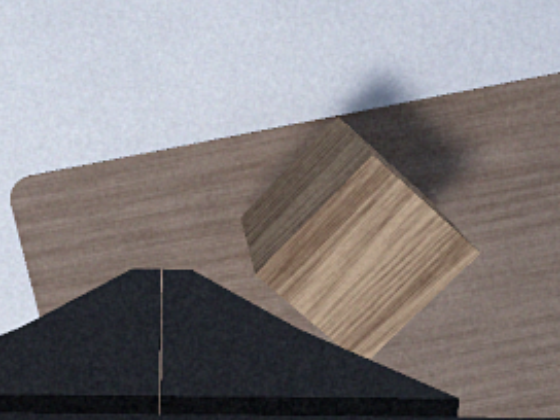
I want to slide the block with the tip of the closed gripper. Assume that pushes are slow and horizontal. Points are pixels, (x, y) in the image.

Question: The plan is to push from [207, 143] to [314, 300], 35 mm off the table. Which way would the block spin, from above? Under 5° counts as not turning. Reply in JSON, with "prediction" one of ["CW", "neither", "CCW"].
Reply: {"prediction": "CCW"}
